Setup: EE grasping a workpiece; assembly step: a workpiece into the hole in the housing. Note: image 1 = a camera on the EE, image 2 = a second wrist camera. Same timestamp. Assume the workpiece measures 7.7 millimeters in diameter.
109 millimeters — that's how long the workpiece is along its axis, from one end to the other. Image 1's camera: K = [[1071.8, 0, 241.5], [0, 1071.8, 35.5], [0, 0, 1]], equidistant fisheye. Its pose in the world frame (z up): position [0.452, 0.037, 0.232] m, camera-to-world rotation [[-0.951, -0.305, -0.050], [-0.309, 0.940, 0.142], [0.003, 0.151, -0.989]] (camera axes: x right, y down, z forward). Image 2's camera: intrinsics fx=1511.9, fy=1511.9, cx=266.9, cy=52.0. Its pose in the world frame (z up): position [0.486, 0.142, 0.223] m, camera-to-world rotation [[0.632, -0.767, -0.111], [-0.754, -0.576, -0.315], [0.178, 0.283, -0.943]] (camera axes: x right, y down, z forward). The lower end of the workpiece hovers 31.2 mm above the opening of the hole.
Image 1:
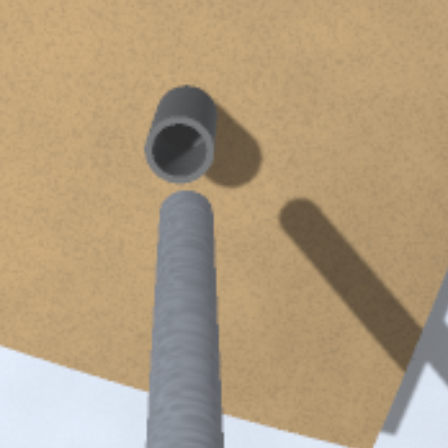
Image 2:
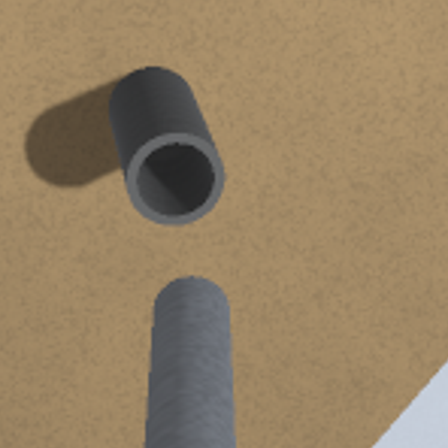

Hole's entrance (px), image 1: (179, 150)
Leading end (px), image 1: (186, 214)
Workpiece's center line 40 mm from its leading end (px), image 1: (185, 369)
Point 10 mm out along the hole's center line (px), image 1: (176, 166)
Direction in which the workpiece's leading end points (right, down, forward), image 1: [-0.04, -0.28, 0.96]
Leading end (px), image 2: (191, 311)
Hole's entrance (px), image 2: (175, 179)
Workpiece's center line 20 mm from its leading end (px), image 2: (190, 411)
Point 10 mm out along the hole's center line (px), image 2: (186, 211)
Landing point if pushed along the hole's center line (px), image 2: (157, 196)
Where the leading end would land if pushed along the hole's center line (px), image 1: (194, 157)
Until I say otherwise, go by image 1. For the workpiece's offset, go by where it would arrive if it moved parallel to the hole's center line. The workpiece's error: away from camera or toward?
Away from the camera.
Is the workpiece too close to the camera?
No.
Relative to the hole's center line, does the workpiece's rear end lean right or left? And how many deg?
Right, 4°
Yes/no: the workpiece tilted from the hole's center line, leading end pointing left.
Yes
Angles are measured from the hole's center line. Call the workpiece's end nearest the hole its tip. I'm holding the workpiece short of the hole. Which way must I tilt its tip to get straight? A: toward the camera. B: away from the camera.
B
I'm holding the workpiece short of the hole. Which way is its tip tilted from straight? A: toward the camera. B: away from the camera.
A
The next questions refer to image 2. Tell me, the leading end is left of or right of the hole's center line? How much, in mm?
Left, 2.7 mm
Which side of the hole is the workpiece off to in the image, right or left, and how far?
Left, 2.7 mm
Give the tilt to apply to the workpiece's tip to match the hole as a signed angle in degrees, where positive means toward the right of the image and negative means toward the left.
-7°
